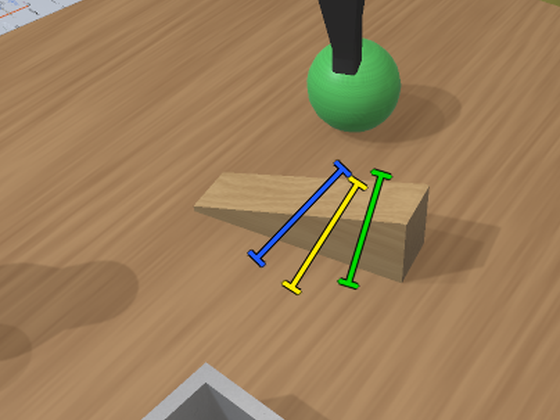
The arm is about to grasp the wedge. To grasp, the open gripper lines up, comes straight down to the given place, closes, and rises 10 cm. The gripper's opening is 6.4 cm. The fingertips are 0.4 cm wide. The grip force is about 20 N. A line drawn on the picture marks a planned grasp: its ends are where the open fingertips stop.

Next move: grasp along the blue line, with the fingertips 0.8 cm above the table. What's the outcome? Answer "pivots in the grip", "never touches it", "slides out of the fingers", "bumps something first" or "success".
success
